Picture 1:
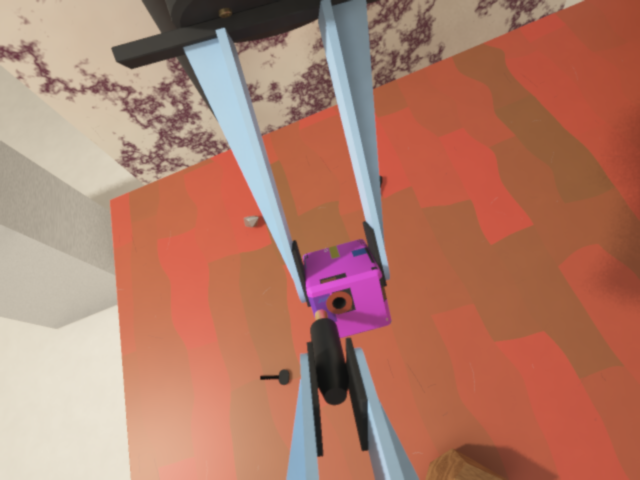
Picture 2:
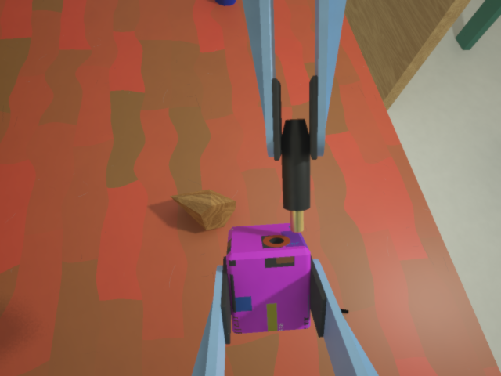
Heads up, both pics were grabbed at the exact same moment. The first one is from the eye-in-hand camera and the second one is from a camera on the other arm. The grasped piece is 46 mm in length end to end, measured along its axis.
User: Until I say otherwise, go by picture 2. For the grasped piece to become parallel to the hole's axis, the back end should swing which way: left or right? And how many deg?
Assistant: 0°

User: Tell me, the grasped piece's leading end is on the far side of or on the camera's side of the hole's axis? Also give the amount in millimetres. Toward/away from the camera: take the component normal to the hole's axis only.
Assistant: far side, 2.1 mm
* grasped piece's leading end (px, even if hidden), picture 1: (320, 314)
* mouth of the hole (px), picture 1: (339, 302)
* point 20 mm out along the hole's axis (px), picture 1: (346, 330)
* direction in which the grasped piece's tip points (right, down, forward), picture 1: [-0.10, -0.39, 0.92]
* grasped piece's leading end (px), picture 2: (296, 231)
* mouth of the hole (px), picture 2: (276, 240)
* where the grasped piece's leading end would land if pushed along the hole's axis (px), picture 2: (297, 238)
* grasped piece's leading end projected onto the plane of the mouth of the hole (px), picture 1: (320, 309)

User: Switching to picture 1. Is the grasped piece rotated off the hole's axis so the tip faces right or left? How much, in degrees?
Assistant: 0°
